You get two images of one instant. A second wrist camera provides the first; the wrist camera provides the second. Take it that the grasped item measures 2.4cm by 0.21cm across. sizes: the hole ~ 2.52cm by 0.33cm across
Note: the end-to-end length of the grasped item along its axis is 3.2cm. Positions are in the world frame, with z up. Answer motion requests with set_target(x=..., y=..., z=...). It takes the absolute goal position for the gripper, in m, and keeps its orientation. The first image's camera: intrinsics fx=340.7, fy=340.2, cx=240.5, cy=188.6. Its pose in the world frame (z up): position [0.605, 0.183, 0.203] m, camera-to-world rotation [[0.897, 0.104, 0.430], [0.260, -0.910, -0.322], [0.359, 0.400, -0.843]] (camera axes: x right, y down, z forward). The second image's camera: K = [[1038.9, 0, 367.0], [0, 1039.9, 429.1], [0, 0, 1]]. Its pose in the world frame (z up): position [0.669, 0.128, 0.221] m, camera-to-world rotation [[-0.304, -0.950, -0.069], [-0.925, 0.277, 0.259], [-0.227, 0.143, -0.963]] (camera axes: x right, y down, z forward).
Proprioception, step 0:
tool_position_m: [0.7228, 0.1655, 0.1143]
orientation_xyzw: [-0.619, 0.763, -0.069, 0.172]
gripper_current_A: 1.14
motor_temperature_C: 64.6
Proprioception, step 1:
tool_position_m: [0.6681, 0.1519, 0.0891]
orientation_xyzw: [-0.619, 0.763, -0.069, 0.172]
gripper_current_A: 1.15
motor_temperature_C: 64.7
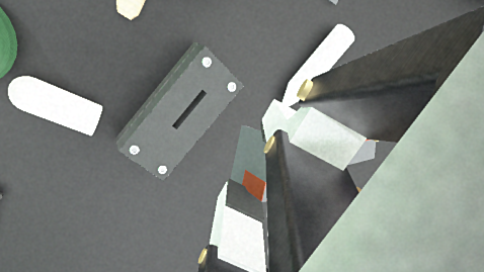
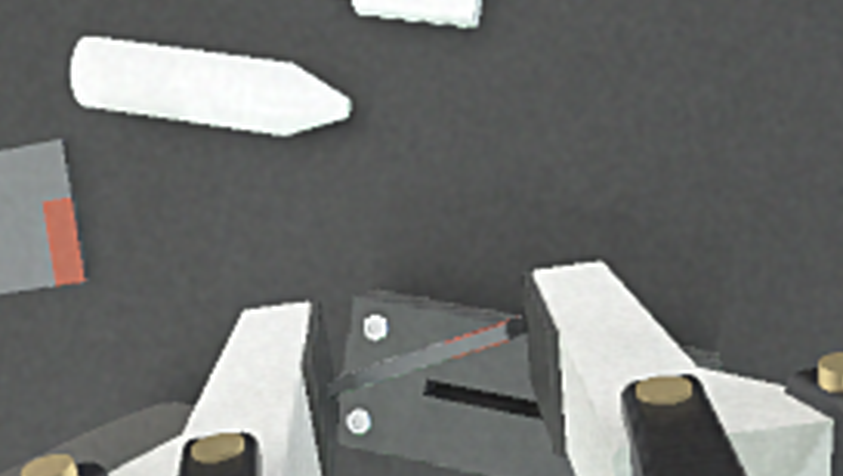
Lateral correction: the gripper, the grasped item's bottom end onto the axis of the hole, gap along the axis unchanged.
set_target(x=0.6553, y=0.1589, z=0.0891)

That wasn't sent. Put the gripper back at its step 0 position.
set_target(x=0.7228, y=0.1655, z=0.1143)
